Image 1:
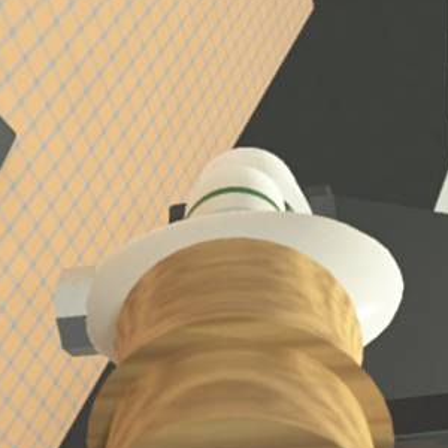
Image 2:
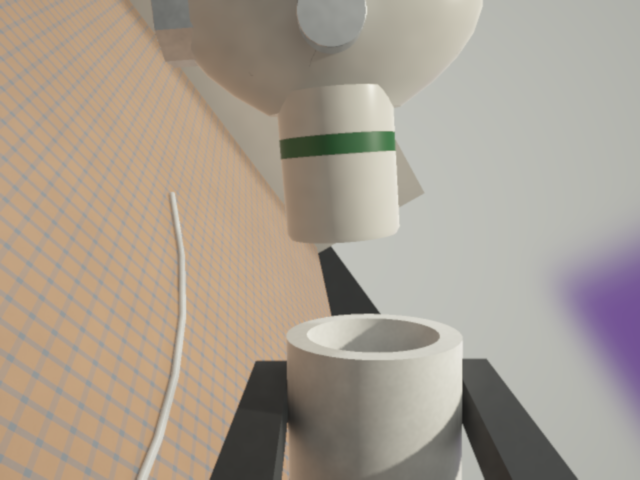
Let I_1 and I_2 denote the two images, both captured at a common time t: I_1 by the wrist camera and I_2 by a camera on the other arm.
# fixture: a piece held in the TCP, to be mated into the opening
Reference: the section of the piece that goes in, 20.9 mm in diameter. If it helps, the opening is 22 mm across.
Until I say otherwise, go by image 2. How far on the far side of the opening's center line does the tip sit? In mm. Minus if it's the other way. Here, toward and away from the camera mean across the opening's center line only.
11.1
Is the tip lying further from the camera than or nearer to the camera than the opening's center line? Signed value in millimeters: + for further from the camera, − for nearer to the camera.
11.1
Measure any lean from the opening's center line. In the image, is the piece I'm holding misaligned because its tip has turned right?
Yes
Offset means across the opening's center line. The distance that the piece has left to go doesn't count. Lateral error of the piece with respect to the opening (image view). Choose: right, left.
Left
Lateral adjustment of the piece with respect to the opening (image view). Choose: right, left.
Right
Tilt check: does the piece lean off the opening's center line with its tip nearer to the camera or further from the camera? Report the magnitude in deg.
further, 5°
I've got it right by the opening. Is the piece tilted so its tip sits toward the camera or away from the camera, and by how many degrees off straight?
Tip away from the camera, 5°
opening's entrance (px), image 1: (254, 235)
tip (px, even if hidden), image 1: (234, 210)
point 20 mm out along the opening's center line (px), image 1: (262, 263)
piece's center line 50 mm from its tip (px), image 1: (236, 326)
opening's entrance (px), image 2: (372, 333)
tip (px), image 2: (343, 234)
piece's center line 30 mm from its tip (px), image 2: (332, 68)
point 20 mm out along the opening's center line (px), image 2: (371, 213)
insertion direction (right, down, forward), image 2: [0.01, 1.00, 0.07]
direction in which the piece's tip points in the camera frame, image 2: [0.07, 0.99, 0.15]
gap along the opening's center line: 15.9 mm
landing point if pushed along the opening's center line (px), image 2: (344, 318)
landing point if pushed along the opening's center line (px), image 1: (231, 191)
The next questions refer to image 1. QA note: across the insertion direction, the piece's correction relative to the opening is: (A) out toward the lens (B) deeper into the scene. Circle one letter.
B
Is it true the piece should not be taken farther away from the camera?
No
